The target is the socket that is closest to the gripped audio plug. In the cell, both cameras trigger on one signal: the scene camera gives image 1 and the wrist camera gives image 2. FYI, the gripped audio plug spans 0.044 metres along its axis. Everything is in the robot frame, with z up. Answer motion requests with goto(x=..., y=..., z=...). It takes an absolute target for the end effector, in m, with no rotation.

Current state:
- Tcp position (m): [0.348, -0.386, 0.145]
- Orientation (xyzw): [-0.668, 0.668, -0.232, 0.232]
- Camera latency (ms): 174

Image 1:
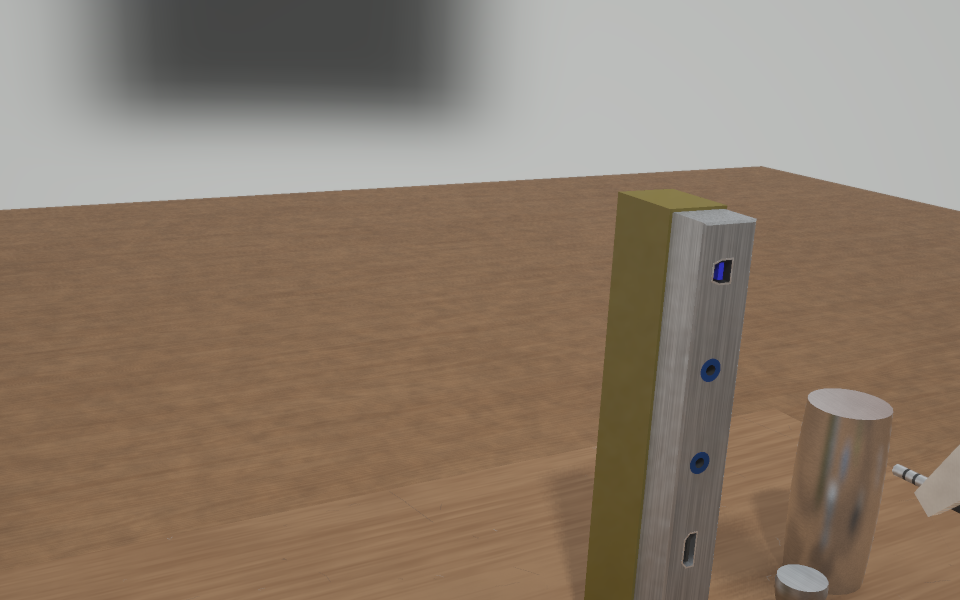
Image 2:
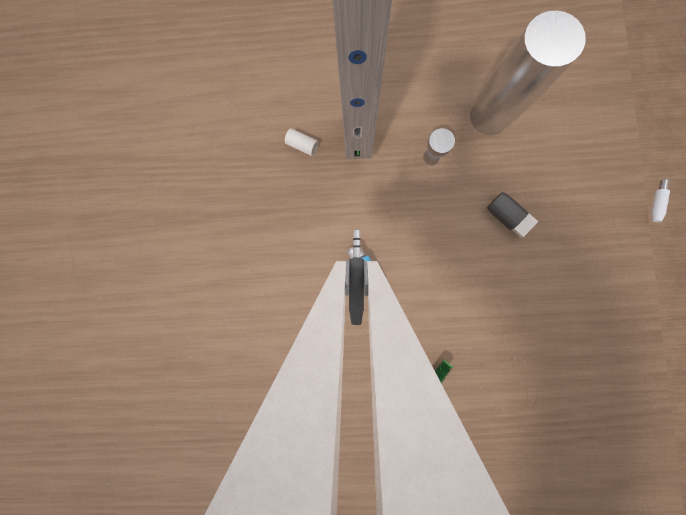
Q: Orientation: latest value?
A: [-0.668, 0.668, -0.232, 0.232]
